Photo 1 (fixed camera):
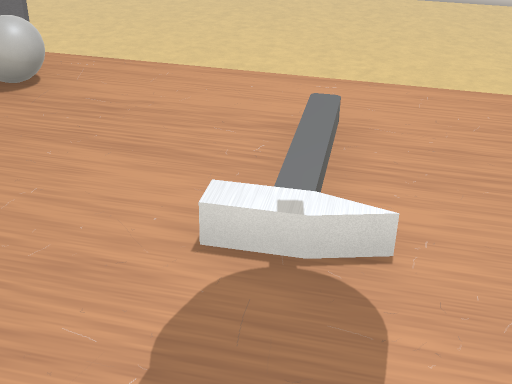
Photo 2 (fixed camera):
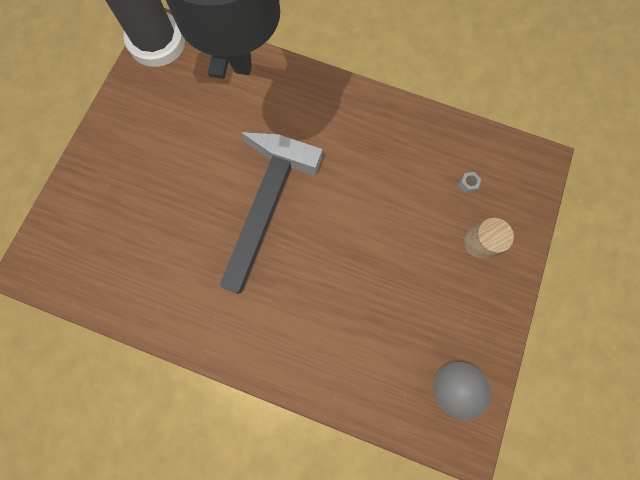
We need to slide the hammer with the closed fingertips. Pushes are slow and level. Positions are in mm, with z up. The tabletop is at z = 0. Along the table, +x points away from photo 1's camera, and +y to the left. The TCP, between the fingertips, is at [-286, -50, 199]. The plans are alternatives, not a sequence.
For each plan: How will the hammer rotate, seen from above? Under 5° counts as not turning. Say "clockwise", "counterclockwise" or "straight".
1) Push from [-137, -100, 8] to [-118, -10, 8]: counterclockwise
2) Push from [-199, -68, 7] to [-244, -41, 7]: counterclockwise
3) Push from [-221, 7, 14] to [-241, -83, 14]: clockwise
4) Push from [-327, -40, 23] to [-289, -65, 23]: counterclockwise
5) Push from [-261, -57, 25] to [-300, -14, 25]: clockwise
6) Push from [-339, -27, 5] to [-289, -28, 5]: counterclockwise
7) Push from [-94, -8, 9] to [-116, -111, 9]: clockwise
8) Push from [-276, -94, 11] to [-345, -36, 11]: clockwise
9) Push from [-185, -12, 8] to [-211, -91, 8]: clockwise
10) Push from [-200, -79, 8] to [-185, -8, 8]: counterclockwise
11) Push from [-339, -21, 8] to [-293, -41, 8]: counterclockwise
